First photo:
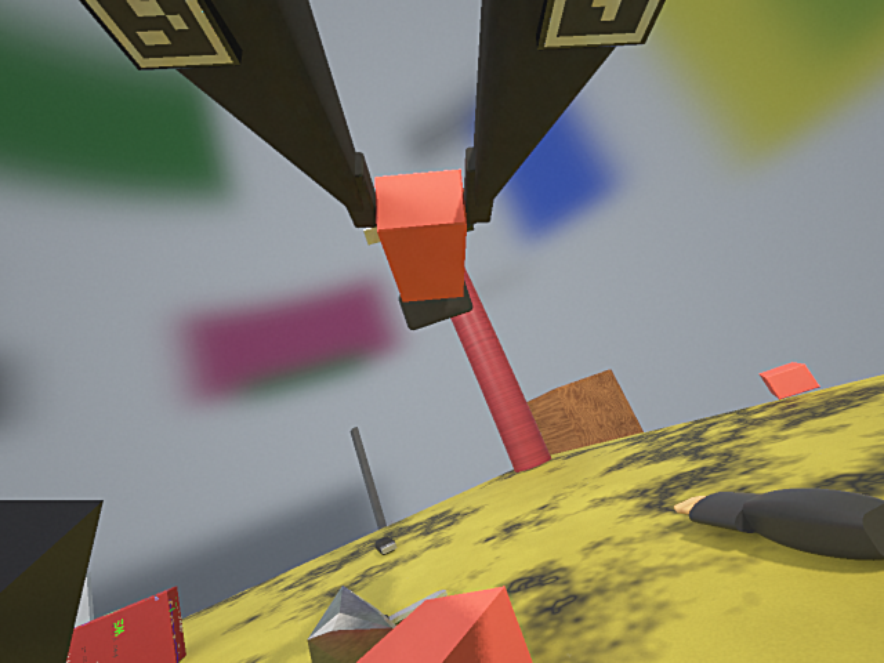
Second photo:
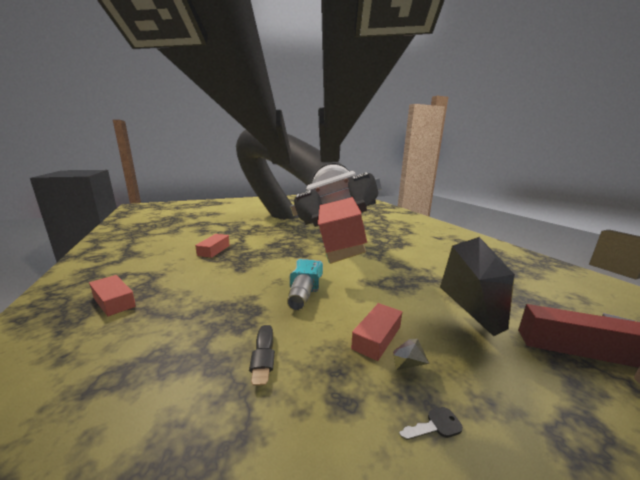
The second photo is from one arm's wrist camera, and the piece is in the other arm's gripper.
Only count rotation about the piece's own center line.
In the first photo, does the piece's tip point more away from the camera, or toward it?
Away

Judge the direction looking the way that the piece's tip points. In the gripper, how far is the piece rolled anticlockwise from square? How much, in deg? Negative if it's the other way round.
3.1
